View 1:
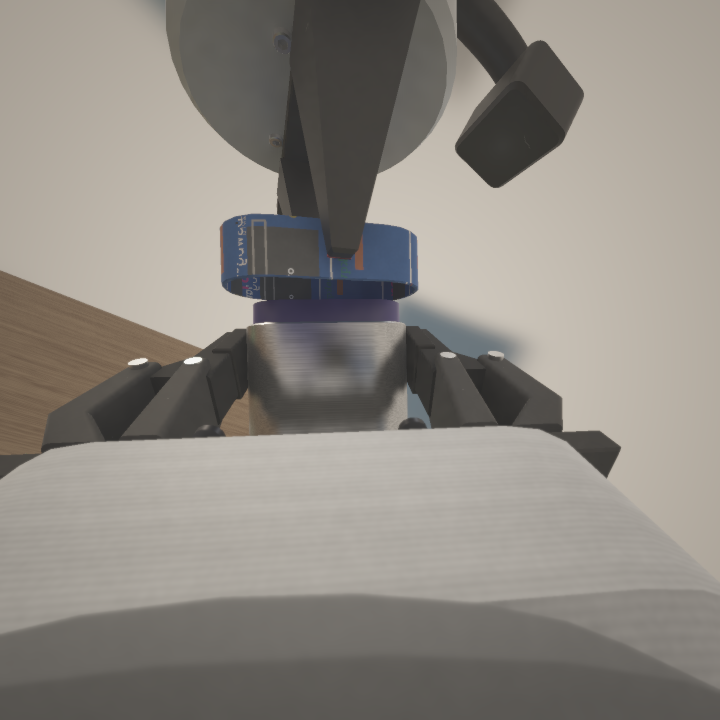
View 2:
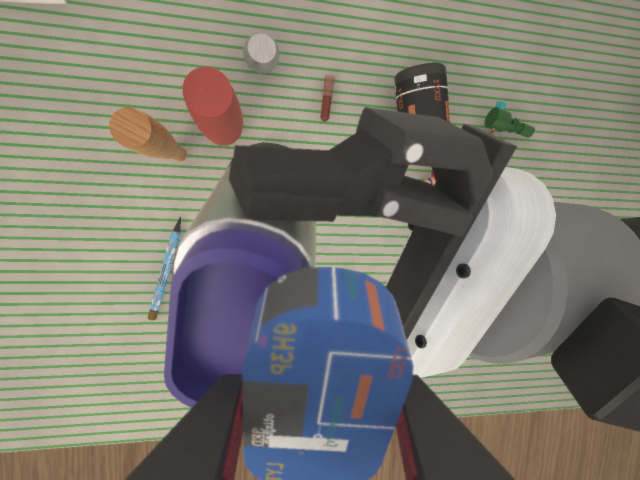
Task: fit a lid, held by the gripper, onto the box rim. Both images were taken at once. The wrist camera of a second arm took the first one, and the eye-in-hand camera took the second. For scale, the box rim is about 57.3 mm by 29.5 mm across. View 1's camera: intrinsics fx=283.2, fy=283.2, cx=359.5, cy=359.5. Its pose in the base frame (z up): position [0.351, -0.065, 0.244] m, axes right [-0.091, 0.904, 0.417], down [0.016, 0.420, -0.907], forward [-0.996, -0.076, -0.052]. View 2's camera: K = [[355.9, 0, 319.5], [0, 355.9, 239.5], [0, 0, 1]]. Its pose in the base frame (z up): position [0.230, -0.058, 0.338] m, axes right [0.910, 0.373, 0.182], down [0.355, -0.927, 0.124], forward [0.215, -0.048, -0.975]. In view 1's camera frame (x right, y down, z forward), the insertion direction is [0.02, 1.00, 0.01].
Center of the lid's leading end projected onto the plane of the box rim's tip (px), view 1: (325, 293)
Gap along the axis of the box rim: 0.5 mm
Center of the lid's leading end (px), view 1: (325, 292)

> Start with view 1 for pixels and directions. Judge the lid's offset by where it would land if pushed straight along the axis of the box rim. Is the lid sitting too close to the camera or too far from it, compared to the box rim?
Too close

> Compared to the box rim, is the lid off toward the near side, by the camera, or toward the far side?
Toward the near side, 23.2 mm.

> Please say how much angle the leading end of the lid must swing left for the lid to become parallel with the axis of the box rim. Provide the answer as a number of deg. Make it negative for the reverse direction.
0
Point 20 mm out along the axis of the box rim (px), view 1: (326, 256)
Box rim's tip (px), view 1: (327, 306)

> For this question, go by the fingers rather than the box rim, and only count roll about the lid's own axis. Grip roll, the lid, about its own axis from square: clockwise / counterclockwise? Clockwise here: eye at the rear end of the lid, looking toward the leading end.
Clockwise
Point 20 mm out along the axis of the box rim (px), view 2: (206, 424)

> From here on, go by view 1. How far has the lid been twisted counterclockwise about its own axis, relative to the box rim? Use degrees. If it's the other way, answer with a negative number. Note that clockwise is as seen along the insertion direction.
10
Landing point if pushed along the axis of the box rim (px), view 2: (319, 362)
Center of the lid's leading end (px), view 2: (319, 364)
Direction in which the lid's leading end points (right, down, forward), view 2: [0.00, -0.52, 0.86]
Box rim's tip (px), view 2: (228, 346)
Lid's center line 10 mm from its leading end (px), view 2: (319, 399)

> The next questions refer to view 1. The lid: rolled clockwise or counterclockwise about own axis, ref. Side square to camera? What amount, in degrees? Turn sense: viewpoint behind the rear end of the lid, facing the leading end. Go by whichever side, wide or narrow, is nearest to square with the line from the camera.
7° counterclockwise
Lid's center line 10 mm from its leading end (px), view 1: (324, 261)
